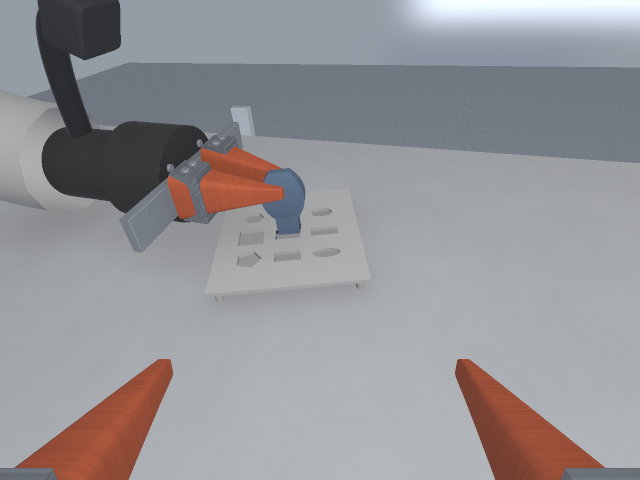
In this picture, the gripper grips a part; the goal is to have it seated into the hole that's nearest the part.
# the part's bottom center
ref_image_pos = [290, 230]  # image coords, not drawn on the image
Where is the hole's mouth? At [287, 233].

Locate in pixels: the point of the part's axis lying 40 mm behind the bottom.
[279, 175]
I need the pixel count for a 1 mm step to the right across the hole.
1.5
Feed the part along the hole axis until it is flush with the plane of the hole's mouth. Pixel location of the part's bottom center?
[290, 232]
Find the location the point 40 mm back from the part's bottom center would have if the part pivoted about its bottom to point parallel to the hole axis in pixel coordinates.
[282, 176]
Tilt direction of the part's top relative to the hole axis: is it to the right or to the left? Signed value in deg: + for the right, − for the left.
-2
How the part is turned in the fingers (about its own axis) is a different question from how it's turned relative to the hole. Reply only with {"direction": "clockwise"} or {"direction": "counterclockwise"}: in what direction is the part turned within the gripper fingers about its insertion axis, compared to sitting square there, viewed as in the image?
{"direction": "counterclockwise"}
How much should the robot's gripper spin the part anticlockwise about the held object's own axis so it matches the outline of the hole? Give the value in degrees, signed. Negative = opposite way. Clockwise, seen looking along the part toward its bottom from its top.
+4
